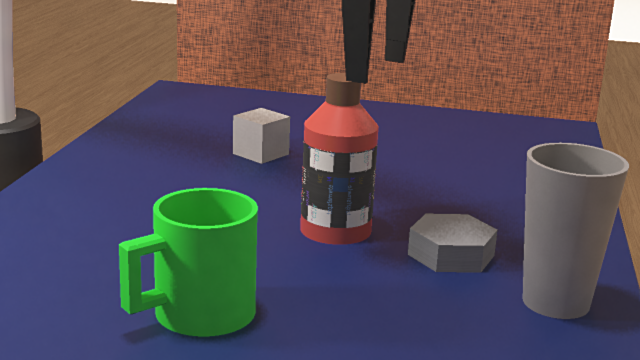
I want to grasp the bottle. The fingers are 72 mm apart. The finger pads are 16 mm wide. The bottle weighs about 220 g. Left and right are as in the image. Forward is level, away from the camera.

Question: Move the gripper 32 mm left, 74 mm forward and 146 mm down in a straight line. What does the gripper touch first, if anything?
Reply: The bottle
